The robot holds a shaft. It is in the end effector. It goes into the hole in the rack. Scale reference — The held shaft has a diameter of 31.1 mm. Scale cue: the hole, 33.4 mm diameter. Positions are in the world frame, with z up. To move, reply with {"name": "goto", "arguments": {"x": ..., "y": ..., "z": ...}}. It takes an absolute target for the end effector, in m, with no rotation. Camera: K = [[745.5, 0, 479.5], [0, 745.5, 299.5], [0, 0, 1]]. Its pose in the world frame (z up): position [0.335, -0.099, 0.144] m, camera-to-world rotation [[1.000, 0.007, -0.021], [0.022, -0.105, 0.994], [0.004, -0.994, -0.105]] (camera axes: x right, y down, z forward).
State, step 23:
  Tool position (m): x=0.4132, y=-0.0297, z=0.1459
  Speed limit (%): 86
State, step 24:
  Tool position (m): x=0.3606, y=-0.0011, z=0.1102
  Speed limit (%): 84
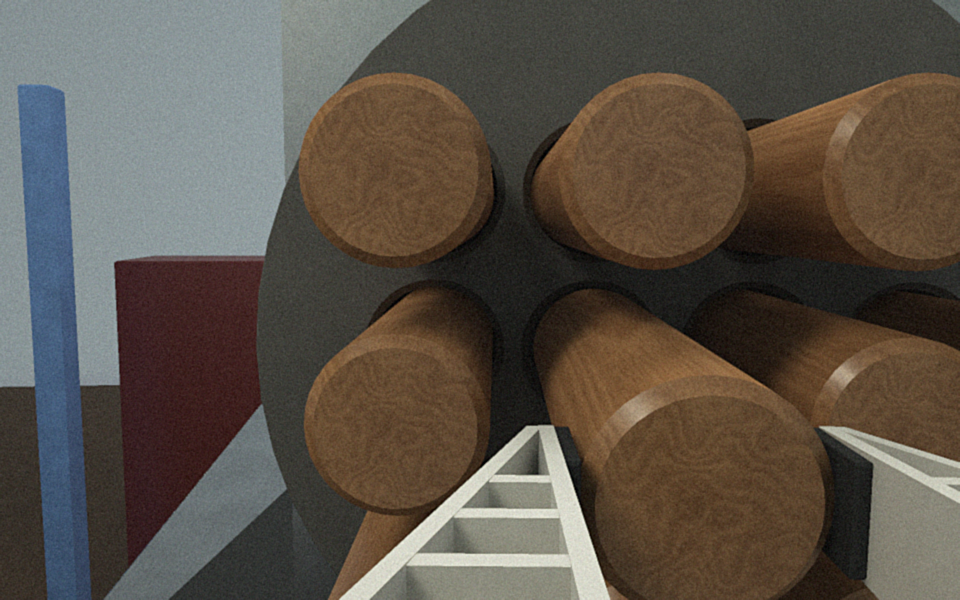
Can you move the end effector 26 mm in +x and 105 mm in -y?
{"name": "goto", "arguments": {"x": 0.3866, "y": -0.1061, "z": 0.1102}}
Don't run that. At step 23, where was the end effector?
x=0.4132, y=-0.0297, z=0.1459
